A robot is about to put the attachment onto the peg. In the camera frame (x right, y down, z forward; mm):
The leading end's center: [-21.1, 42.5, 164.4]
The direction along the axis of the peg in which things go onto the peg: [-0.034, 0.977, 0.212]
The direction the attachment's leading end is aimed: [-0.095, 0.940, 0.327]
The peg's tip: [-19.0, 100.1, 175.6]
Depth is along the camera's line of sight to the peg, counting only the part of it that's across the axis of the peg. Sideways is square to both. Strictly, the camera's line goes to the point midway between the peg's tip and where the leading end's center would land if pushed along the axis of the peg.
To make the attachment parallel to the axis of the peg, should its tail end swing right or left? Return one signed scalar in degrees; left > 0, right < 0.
+2.7
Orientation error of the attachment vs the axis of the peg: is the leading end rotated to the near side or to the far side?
Far side
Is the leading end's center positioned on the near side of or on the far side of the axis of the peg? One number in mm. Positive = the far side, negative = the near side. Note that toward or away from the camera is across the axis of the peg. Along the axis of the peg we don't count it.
+1.7
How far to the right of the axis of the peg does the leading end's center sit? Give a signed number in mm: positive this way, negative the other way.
-3.9
